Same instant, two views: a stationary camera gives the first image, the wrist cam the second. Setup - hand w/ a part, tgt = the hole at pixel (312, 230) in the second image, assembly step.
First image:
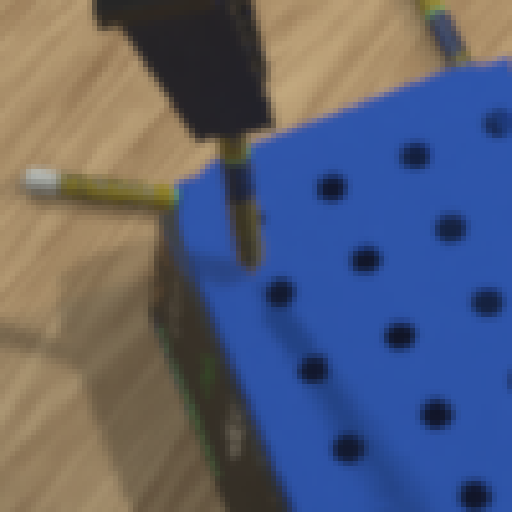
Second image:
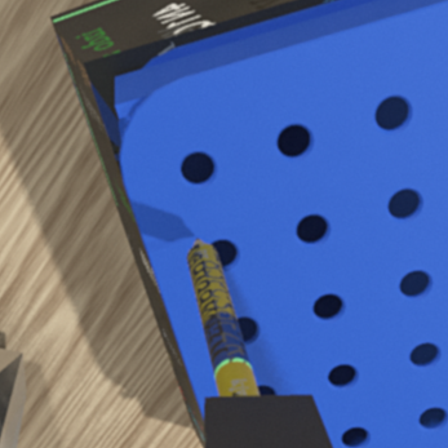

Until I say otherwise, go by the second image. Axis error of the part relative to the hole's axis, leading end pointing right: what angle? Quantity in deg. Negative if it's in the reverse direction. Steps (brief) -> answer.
Leading end at (197, 239)
50 mm back along its center line: (227, 352)
If it were straight, that would be at (216, 357)
The difference has a component of 12.7 px right
At about 5.15 px/mm, that's 12.7 / 5.15 = 2.5 mm
Its tail end leans asin(2.5 / 50) = 3° that way, so its leading end points left
Final answer: -3
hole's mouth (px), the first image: (365, 260)
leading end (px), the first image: (252, 274)
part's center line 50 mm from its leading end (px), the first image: (236, 168)
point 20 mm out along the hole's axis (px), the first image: (358, 220)
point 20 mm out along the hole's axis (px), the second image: (327, 271)
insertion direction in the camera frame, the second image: [-0.08, -0.63, 0.78]
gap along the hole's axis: 1.4 mm
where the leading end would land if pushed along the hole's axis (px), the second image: (197, 236)
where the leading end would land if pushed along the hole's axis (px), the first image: (253, 277)
